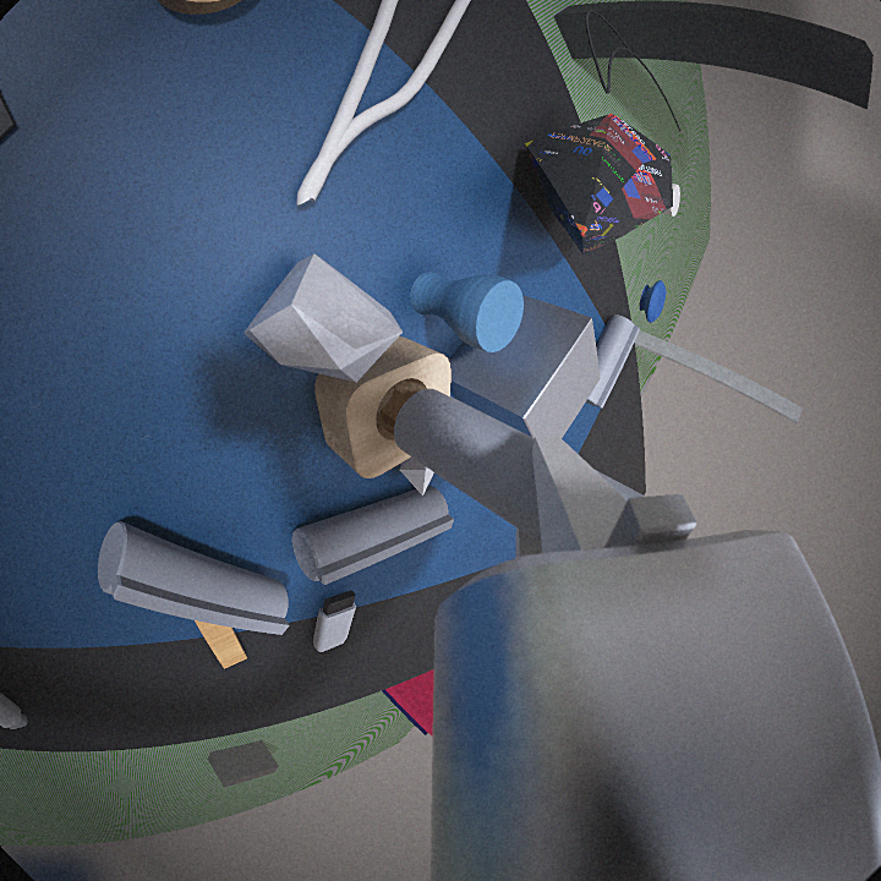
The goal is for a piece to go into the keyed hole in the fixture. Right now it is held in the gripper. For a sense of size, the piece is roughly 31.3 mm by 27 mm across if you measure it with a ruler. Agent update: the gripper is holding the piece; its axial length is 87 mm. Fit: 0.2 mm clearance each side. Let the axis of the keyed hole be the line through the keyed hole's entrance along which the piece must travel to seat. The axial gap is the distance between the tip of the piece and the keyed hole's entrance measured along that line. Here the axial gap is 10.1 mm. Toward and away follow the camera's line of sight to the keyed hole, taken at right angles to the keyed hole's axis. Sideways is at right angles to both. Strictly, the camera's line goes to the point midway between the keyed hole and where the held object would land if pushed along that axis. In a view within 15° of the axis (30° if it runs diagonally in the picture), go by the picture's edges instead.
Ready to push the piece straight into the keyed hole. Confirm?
Yes. It's lined up and straight, so guide it straight in.
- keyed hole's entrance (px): (403, 410)
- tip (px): (419, 420)
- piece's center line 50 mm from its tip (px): (524, 481)
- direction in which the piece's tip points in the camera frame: [-0.70, -0.40, 0.59]
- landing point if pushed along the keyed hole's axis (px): (403, 410)
